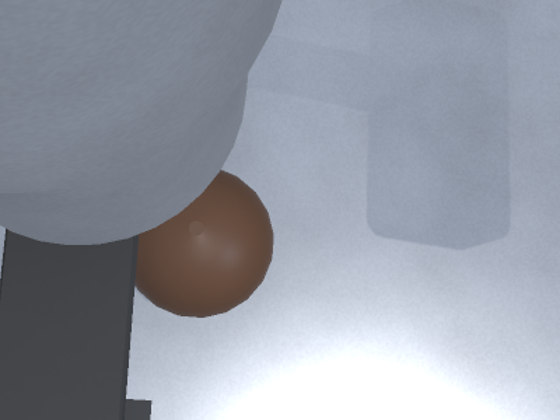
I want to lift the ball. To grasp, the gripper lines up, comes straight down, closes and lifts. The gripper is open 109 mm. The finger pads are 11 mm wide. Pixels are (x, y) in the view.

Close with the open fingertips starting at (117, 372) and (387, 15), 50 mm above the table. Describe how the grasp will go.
The fingers miss it, and close on air.
